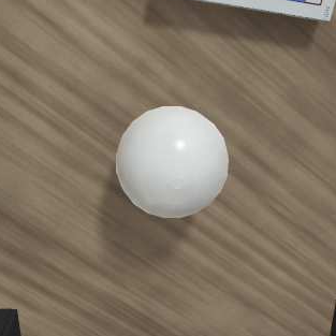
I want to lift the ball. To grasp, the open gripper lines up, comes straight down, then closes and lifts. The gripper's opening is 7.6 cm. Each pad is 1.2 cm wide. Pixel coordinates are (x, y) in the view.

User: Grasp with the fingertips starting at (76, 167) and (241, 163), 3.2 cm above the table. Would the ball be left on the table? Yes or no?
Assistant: No
